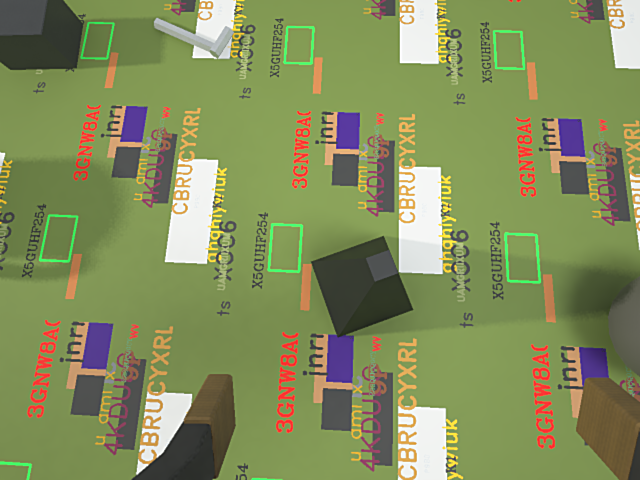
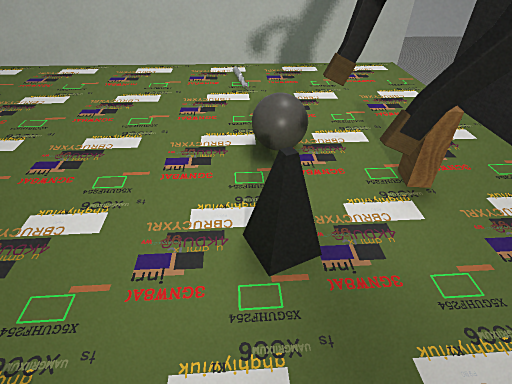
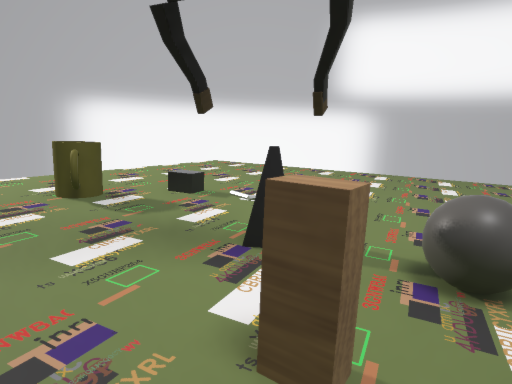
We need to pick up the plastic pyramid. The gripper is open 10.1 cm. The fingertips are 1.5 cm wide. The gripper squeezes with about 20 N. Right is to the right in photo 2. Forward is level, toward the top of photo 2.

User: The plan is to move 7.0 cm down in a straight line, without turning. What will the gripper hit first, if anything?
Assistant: Nothing
